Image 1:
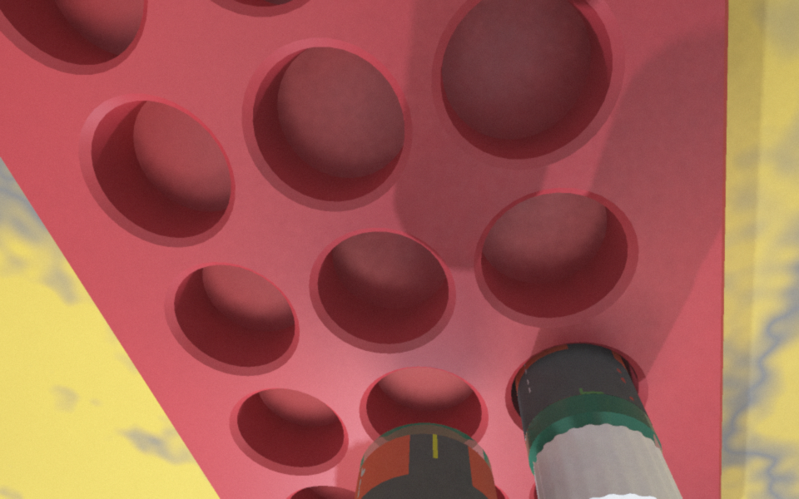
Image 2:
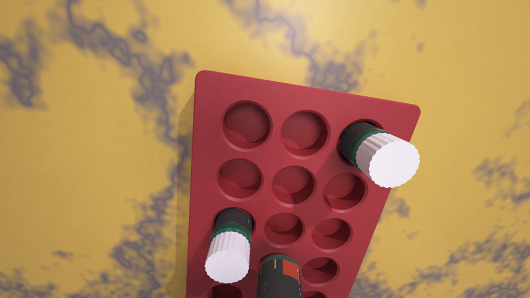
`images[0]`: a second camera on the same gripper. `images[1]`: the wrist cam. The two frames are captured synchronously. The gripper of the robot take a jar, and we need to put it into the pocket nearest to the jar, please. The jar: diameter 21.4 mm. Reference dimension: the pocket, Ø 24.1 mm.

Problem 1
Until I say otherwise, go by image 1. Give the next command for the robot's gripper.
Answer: Tilt the jar's back end 3° left and 7° away from the camera, pivoting on its leading end. Shift the jar 1 mm left and 8 mm away from the camera. Then push it straight in.
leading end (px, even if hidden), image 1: (425,467)
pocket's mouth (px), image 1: (423,417)
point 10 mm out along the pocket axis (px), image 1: (420,457)
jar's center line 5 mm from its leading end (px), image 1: (425,491)
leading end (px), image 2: (279,265)
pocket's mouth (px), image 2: (283,231)
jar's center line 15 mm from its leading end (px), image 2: (279,295)
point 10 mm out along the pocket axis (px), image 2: (285,243)
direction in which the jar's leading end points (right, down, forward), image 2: [0.05, -0.41, 0.91]
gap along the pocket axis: 18 mm
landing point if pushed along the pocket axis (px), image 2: (276,240)
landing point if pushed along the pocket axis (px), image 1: (429,388)
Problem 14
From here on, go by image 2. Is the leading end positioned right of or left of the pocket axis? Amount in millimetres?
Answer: left, 5 mm
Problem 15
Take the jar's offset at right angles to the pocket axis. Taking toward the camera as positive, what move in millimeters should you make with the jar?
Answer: 6 mm
